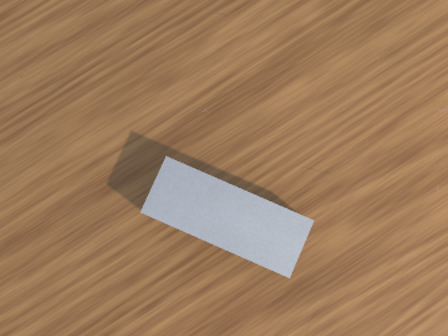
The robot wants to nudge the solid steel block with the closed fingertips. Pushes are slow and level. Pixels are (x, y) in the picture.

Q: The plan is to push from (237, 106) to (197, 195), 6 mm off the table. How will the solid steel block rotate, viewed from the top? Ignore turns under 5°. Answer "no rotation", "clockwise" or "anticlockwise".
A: anticlockwise
